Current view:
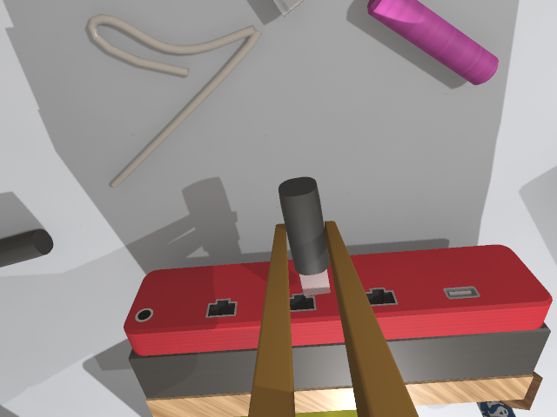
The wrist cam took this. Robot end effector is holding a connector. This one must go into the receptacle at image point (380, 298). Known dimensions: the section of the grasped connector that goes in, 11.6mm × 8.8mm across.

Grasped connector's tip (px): (316, 289)
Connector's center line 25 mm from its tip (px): (308, 245)
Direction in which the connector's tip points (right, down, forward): [0.19, 0.83, 0.53]
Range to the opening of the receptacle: 17.9 cm
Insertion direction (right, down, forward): [0.09, 0.85, 0.53]
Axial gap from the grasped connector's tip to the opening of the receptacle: 7.9 mm
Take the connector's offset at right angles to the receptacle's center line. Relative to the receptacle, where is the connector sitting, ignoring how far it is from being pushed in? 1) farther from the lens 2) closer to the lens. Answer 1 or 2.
2
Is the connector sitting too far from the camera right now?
No
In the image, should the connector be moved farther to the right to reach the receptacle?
Yes
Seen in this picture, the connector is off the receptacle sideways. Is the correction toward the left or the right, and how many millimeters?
Toward the right, 27.8 mm
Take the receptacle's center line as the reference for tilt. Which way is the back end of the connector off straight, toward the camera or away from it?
Toward the camera, by 1.5°.
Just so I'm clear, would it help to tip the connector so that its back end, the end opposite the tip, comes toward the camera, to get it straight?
No
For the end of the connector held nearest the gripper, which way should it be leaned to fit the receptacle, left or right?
right
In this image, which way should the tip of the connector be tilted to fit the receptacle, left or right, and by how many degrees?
Left, 5.5 degrees
